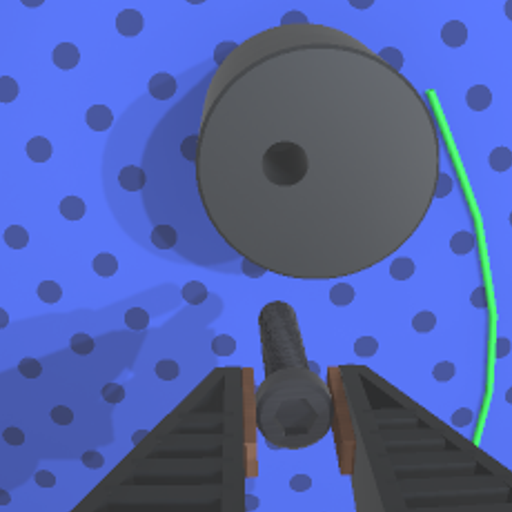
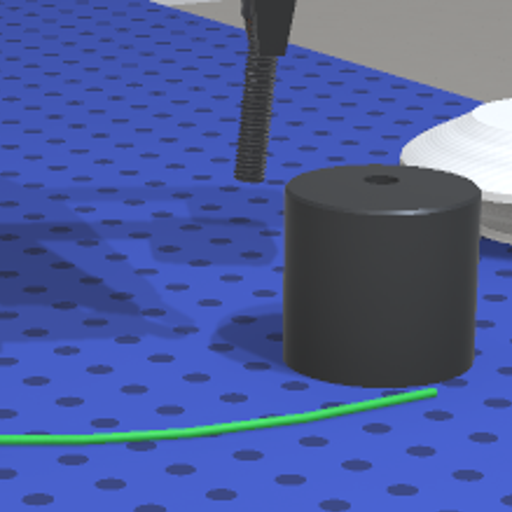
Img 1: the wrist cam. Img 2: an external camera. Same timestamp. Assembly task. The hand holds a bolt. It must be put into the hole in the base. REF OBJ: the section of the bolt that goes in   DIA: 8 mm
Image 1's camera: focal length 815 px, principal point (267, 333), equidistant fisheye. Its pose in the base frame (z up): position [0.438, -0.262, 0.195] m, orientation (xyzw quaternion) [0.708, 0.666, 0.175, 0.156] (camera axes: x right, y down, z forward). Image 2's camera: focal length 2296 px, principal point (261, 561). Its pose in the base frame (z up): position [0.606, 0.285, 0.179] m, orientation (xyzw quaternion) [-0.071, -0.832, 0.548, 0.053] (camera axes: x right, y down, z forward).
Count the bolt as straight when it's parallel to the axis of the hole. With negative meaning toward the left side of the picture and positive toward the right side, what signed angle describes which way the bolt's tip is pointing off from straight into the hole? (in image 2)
-5.7°
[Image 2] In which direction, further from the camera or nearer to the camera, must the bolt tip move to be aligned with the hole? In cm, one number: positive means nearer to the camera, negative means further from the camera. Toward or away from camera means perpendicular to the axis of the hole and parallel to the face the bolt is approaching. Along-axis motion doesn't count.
-0.4
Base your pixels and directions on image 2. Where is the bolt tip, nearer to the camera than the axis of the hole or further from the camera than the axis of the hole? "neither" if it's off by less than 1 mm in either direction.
nearer
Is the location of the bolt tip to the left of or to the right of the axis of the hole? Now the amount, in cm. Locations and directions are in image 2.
left, 3.2 cm
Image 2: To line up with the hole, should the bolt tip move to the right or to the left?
right
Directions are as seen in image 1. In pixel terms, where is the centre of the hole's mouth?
(285, 164)
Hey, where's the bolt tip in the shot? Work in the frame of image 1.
(277, 318)
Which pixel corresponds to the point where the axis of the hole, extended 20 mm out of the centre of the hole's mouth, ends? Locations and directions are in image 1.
(292, 194)
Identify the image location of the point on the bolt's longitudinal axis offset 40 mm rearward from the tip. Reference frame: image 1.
(292, 404)
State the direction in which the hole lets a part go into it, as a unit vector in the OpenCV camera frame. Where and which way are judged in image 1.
[-0.04, -0.45, 0.89]
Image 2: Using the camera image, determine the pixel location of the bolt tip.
(248, 179)
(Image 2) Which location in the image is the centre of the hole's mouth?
(381, 179)
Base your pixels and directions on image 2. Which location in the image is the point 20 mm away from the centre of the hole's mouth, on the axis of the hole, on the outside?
(383, 98)
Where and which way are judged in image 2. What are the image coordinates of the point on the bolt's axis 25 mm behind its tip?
(260, 77)
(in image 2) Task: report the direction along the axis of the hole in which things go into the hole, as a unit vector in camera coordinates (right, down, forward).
[-0.01, 0.92, 0.39]
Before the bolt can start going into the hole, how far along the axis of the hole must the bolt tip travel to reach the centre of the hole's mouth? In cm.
0.1 cm
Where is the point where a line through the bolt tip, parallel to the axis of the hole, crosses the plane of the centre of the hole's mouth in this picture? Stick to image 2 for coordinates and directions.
(248, 181)
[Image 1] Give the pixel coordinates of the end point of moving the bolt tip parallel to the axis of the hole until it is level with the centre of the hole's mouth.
(277, 317)
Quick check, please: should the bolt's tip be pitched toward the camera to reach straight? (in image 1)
Yes
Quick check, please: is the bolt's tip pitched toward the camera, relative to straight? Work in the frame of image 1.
No
